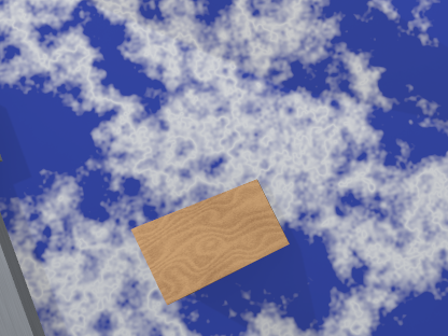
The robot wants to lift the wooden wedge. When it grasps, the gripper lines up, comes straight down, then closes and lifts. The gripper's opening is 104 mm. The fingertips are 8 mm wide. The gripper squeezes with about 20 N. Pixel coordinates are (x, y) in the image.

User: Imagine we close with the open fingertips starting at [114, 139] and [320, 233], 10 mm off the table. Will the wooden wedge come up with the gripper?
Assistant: No
